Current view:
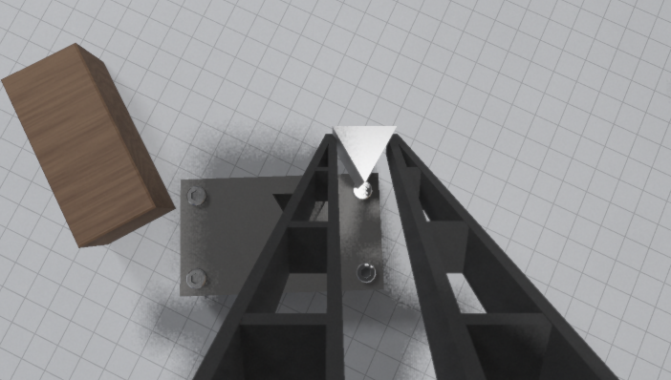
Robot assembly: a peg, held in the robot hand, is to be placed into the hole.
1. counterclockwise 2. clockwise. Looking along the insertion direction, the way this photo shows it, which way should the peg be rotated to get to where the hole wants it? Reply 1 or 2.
1
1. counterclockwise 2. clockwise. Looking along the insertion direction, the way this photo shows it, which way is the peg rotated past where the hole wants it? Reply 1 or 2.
2
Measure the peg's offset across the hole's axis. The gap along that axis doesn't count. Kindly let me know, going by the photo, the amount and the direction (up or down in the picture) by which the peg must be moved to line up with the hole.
Down, 16 mm
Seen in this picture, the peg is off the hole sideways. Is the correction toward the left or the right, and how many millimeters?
Toward the left, 18 mm
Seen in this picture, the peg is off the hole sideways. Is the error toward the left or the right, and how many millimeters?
Toward the right, 18 mm
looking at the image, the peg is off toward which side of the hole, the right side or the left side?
the right side
